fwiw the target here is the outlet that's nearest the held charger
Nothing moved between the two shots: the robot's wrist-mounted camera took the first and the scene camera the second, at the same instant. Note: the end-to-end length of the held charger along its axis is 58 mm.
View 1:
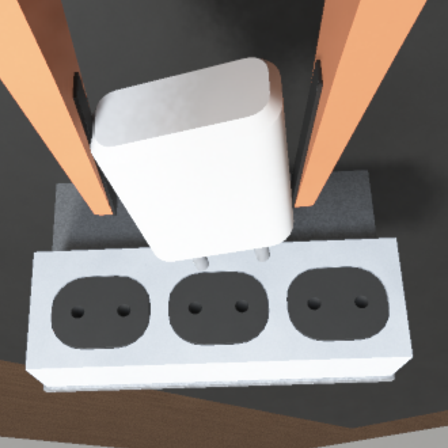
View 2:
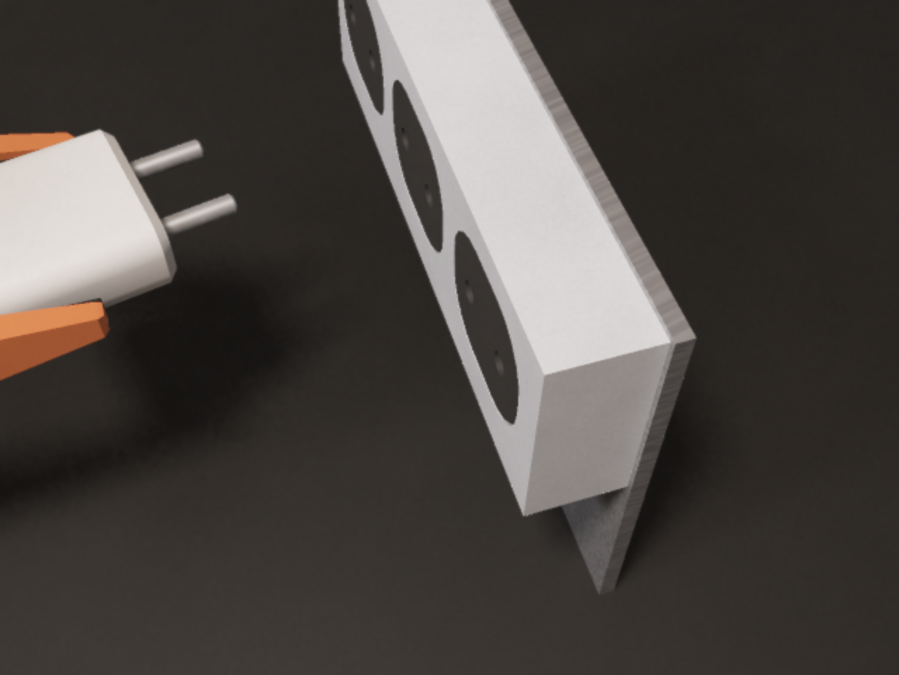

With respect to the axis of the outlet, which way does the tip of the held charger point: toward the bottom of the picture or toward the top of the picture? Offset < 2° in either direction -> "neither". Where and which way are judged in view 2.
Up
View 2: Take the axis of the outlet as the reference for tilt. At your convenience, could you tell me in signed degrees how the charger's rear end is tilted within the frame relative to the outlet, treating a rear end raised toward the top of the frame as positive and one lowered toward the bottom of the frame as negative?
-8°
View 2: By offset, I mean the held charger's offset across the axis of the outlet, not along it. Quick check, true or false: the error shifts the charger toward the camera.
True
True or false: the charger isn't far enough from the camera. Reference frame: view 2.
True
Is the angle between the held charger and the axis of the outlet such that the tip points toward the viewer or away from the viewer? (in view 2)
Away
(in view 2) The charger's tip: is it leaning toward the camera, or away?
away
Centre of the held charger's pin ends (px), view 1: (232, 260)
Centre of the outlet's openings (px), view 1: (218, 307)
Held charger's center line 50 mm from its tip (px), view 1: (189, 136)
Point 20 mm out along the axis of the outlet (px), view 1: (218, 282)
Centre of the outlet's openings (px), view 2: (416, 167)
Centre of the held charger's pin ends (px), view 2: (217, 174)
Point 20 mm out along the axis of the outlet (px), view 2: (331, 185)
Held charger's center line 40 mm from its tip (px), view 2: (37, 240)
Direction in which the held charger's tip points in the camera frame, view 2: [0.87, -0.38, 0.31]
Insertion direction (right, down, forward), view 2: [0.95, -0.24, 0.19]
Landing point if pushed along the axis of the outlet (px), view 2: (410, 134)
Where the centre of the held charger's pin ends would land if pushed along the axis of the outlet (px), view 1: (229, 321)
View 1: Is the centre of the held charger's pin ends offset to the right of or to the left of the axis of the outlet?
Right
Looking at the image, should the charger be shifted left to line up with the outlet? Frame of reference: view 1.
Yes
